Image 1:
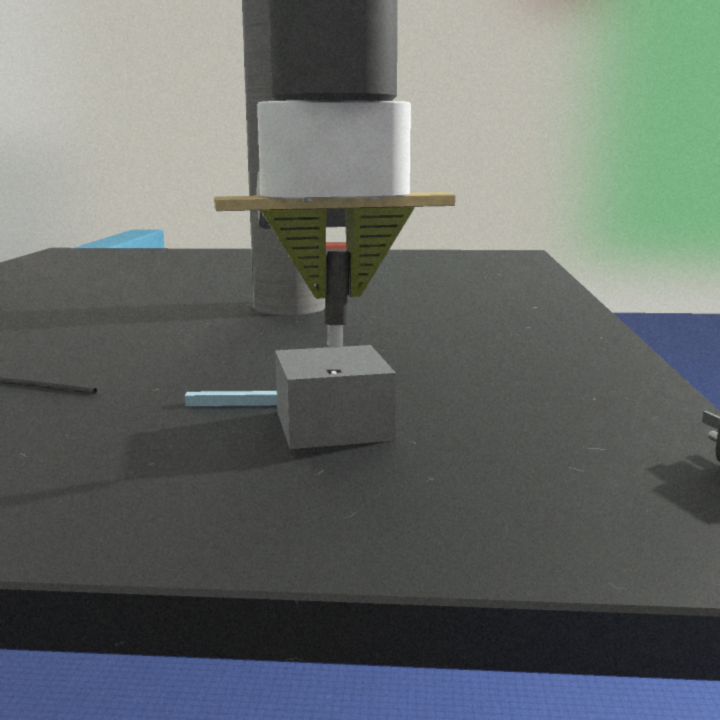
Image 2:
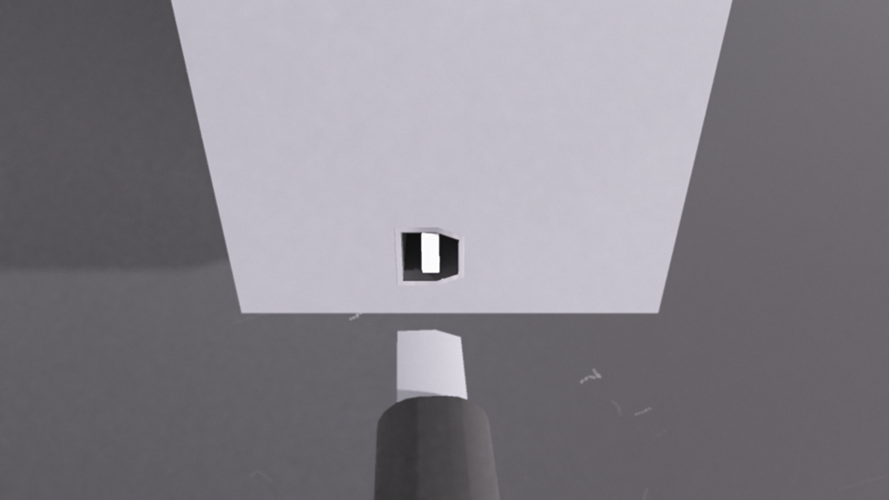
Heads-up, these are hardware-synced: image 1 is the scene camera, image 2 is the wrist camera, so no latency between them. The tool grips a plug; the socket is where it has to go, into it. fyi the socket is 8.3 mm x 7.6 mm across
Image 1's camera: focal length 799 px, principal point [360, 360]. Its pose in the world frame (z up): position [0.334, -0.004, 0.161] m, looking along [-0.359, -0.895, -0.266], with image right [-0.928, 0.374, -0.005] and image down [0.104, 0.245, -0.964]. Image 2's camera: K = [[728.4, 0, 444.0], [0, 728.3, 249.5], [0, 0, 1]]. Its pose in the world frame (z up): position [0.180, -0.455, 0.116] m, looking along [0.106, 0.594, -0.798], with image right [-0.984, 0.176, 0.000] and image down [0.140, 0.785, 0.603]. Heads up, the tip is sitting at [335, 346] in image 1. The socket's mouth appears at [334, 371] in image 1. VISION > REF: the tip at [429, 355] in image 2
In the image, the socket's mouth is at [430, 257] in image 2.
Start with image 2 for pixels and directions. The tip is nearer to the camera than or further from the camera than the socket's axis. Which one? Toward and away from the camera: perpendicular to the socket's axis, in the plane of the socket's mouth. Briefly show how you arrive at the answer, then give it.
Image 2: tip at [429, 355], socket at [430, 257]
Image 1: tip at [335, 346], socket at [334, 371]
Let g be the gap along the axis, d the offset away from image 2's camera, and s the offset to the right in image 2
s ≈ 0.2 mm
In image 2 it looks 11.7 mm out along the axis: 0.61 g + 0.79 d = 11.7
In image 1 it looks 13.5 mm out along the axis: 0.96 g - 0.28 d + 0.04 s = 13.5
Solving: g = 15.0 mm, d = 3.2 mm
So: Further

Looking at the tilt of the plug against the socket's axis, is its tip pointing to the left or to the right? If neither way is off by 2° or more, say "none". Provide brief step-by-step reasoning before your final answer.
Tip at [429, 355]
10 mm back along its center line: [432, 416]
If it were straight, that would be at [427, 421]
The difference has a component of 4.4 px to the right
At about 9.29 px/mm, that's 4.4 / 9.29 = 0.5 mm
Its back end leans asin(0.5 / 10) = 3° that way, so its tip points to the left
So: Left

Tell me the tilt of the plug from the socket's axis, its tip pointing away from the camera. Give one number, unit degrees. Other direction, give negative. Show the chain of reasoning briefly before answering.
If it were straight, the plug would be seen about 45° from end-on
It's seen about 40° from end-on
Its back end leans 45 - 40 = 5° nearer to the camera, so its tip points further from the camera
So: 5
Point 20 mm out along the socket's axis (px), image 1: [333, 335]
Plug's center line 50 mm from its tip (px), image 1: [337, 252]
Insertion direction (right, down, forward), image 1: [0.01, 0.96, 0.27]
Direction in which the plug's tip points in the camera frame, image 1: [-0.03, 0.98, 0.17]
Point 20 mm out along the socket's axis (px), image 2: [427, 367]
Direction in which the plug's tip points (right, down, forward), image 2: [-0.05, -0.53, 0.85]
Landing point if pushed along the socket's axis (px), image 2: [431, 275]
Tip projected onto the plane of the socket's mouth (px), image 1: [335, 373]

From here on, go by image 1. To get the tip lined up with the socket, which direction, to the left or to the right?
Left
